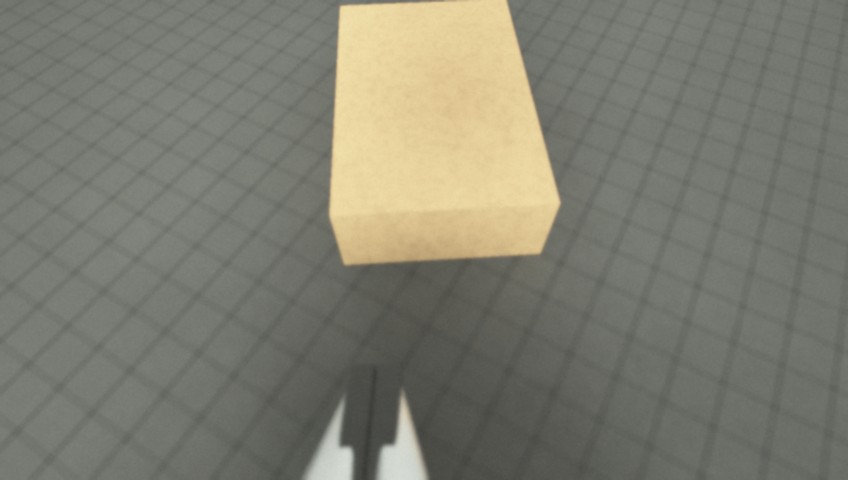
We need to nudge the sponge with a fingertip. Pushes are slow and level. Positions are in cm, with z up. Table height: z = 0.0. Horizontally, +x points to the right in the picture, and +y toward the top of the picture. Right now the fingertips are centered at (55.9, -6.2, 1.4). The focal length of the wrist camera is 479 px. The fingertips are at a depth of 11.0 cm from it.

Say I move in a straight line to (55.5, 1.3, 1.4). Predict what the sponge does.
It slides, and turns clockwise by about 15° (seen from above).

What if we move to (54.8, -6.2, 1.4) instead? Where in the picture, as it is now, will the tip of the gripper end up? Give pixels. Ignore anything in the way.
(329, 391)

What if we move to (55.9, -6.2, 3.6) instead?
(368, 359)

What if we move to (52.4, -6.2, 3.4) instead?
(187, 363)

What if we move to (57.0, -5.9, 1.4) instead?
(425, 377)

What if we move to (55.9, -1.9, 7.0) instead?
(363, 58)
